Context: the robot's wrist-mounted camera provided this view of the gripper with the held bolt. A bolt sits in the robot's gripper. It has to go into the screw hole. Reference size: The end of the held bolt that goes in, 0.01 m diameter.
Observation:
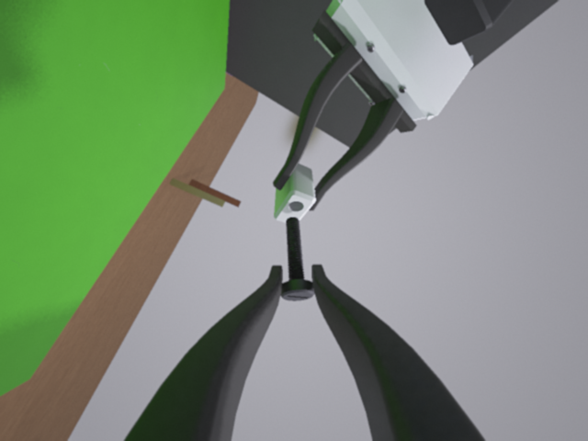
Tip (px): (292, 220)
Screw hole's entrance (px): (296, 206)
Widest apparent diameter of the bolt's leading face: 13 px
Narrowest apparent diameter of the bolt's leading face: 8 px
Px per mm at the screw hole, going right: 1.4
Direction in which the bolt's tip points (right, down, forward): [-0.06, -0.80, 0.59]
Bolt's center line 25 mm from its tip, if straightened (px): (292, 250)
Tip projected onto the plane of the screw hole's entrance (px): (292, 214)

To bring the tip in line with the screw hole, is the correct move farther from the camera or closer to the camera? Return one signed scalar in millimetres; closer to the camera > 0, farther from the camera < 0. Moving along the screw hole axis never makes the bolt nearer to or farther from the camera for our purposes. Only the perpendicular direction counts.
8.0

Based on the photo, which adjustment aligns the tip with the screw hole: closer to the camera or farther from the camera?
Closer

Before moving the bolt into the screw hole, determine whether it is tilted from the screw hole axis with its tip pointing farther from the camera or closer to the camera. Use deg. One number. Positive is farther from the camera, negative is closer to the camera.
-3

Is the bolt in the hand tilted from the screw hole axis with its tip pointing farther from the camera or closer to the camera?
Closer

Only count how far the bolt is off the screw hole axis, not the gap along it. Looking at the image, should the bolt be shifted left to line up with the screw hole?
No

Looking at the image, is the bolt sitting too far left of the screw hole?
Yes

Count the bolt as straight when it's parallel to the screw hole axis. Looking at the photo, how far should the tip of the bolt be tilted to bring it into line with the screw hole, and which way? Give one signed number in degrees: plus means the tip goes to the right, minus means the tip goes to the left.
3°
